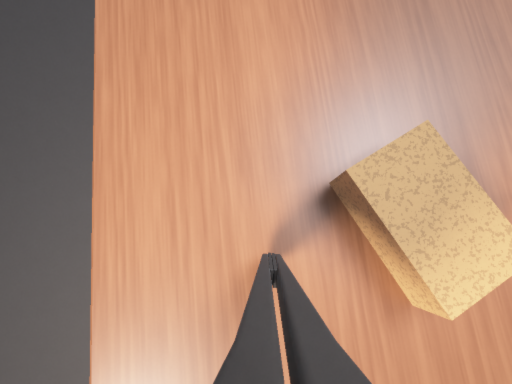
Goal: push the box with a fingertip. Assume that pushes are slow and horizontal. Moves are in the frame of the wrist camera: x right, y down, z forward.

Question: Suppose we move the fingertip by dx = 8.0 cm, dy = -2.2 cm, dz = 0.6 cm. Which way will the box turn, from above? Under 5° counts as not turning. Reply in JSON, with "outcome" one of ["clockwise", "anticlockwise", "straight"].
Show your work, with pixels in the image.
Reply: The push goes from (270, 260) to (417, 217).
In the image, it goes mostly right.
The center of mass is at (420, 215). Projected to the push's height, it's at (412, 216).
The push's line passes through the center of mass.
Pushing right, through the center of mass, slides it with almost no turn.
Answer: {"outcome": "straight"}
